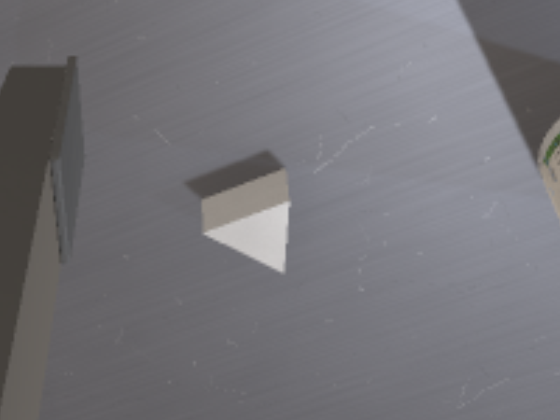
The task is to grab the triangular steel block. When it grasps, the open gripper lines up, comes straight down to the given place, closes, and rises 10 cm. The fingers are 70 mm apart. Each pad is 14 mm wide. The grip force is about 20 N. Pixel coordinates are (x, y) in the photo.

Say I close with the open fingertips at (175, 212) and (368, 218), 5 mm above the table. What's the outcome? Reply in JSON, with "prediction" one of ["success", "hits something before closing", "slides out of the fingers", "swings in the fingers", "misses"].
{"prediction": "success"}
